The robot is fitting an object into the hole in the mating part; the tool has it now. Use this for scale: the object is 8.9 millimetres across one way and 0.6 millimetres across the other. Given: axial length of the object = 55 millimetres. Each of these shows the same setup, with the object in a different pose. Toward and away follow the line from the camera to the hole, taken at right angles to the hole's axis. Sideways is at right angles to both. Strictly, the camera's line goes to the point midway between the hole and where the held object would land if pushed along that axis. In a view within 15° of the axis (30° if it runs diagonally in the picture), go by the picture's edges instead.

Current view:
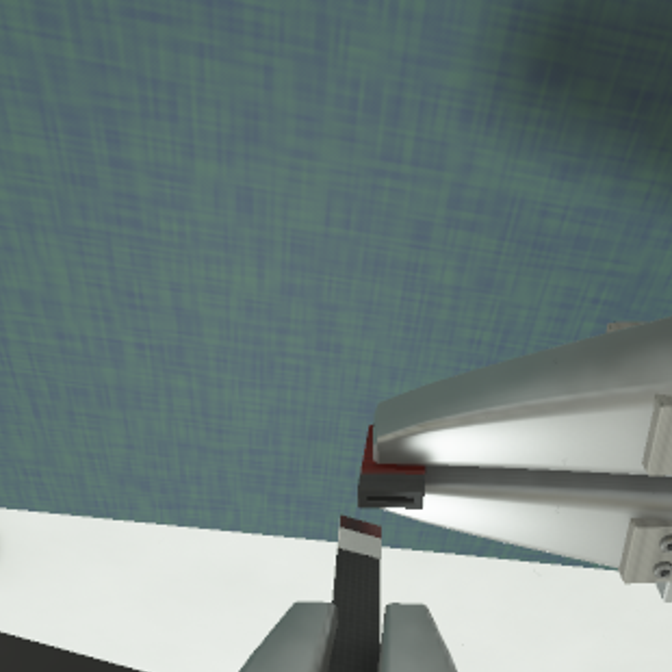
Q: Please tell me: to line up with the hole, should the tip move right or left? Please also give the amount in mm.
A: 5.5 mm right
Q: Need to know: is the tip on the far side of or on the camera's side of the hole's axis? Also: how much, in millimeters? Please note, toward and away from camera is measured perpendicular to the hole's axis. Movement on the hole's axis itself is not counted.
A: 6.5 mm to the far side
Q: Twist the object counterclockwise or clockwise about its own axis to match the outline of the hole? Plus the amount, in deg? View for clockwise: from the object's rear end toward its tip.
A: 22° counterclockwise
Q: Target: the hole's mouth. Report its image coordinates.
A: [390, 500]
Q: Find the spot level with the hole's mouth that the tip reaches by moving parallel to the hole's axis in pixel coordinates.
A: [360, 520]

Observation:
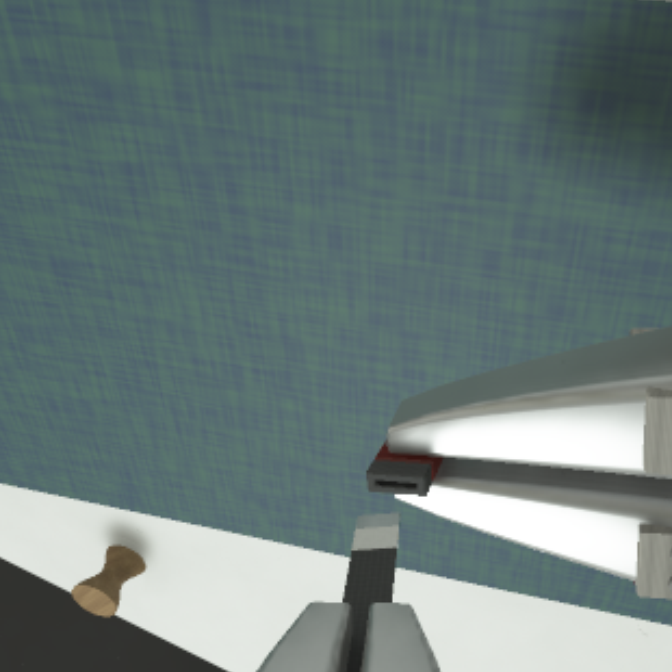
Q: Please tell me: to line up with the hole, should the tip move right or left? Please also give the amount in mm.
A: 0.0 mm
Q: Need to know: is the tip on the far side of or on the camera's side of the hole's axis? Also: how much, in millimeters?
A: 1.8 mm to the far side
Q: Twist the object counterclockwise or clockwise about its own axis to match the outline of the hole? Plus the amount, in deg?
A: 1° clockwise
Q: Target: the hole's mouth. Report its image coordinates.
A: [395, 484]
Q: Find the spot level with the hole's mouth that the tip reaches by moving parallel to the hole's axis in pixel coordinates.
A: [392, 490]

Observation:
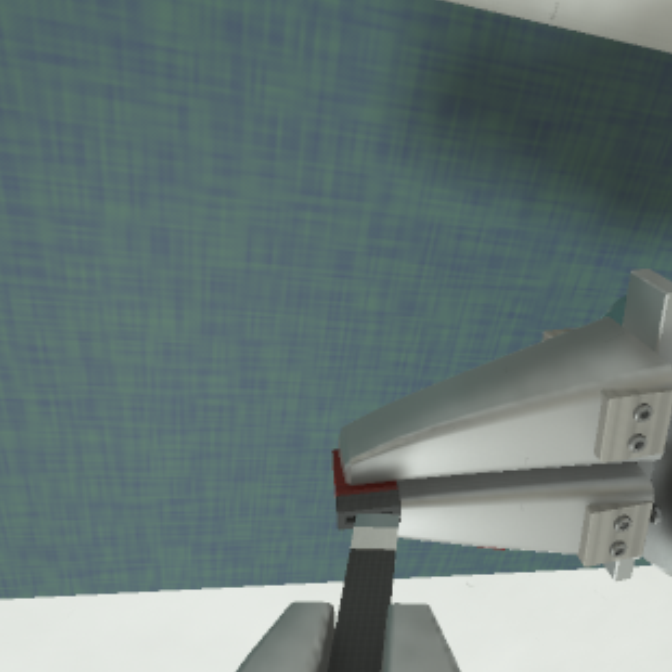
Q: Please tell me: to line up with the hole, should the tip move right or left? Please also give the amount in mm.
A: 1.8 mm left
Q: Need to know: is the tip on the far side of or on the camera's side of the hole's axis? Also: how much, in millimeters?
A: 2.5 mm to the camera's side
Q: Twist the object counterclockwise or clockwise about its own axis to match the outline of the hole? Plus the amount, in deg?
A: 0°
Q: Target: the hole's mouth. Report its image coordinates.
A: [369, 517]
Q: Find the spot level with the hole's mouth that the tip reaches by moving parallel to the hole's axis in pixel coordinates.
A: [376, 507]

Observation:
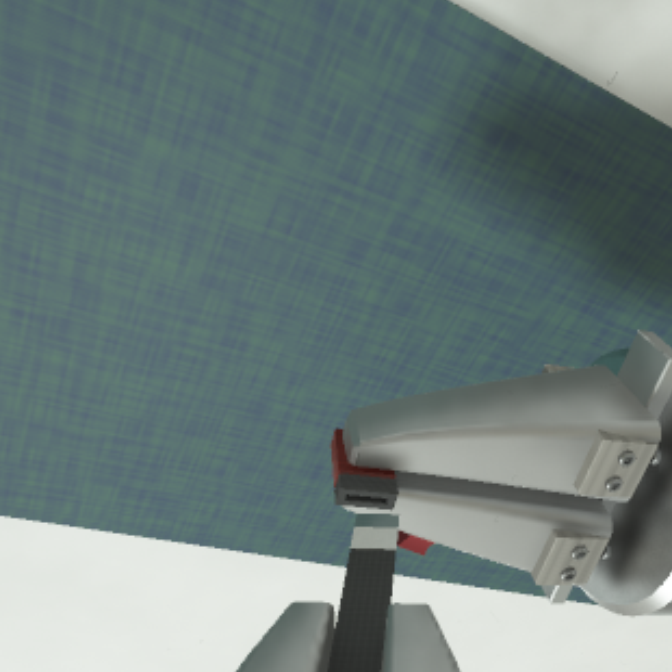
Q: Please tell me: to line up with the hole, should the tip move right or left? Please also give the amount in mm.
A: 1.8 mm left
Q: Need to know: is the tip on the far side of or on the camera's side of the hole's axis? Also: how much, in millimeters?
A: 5.2 mm to the camera's side
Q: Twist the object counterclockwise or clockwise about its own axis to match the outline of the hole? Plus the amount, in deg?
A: 15° clockwise
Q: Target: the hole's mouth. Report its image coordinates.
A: [367, 499]
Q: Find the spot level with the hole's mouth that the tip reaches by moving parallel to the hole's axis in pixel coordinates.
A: [372, 480]

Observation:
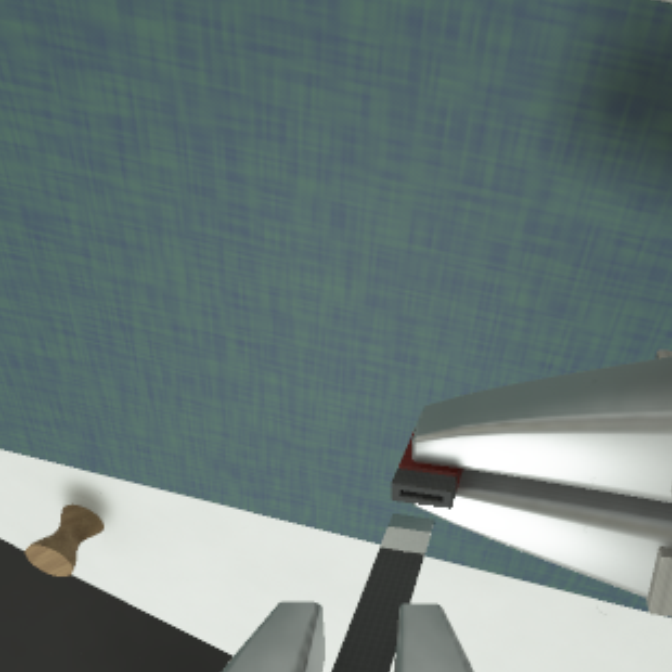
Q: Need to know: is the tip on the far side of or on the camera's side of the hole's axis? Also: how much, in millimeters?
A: 0.1 mm to the camera's side
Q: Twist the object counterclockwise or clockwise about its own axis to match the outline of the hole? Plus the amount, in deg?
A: 0°
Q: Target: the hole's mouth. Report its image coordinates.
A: [421, 496]
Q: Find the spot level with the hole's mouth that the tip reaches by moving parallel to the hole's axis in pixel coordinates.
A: [421, 496]

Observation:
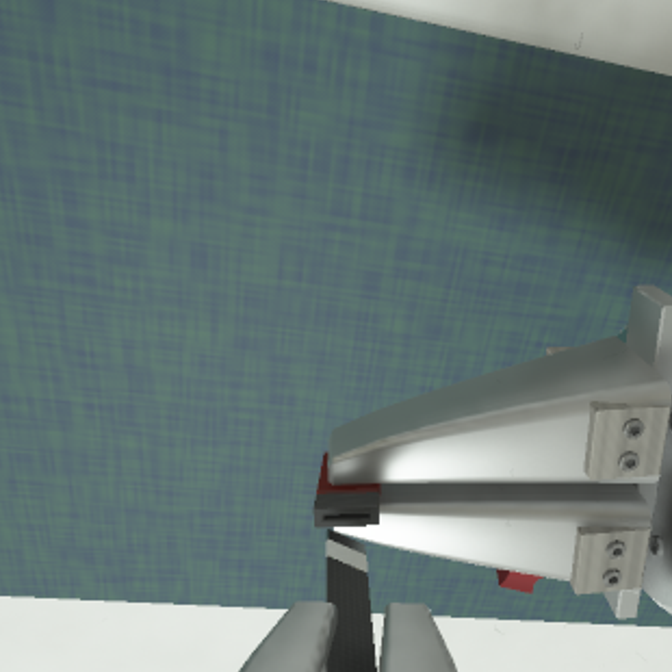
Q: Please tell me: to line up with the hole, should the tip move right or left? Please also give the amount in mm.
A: 0.4 mm left
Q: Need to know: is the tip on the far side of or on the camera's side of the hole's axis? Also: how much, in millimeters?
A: 3.3 mm to the far side
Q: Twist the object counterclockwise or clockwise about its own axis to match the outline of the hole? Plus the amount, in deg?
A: 31° counterclockwise
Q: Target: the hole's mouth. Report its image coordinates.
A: [346, 517]
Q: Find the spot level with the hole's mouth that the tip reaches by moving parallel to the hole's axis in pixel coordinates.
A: [346, 530]

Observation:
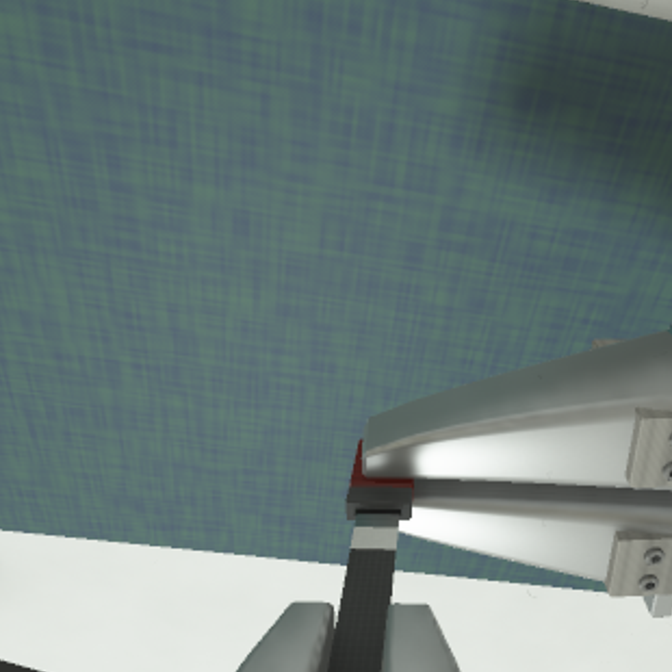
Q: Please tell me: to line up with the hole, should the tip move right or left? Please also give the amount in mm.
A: 0.0 mm
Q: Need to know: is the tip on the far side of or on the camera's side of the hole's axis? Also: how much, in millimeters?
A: 0.0 mm
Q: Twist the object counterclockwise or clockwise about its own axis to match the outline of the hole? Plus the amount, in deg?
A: 0°
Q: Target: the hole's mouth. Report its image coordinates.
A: [378, 512]
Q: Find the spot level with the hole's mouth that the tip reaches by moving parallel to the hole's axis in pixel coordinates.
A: [378, 512]

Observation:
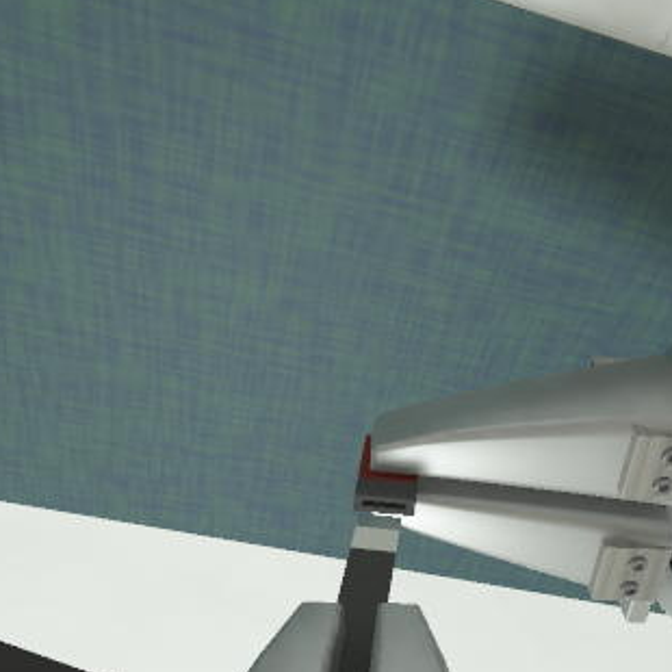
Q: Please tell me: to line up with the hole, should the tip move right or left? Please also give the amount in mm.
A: 0.6 mm right
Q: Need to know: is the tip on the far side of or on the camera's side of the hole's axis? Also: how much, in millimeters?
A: 3.5 mm to the camera's side
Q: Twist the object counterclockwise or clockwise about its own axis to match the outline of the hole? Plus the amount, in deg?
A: 1° clockwise
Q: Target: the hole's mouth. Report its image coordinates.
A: [384, 505]
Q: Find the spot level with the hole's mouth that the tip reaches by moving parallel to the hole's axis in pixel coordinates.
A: [383, 492]
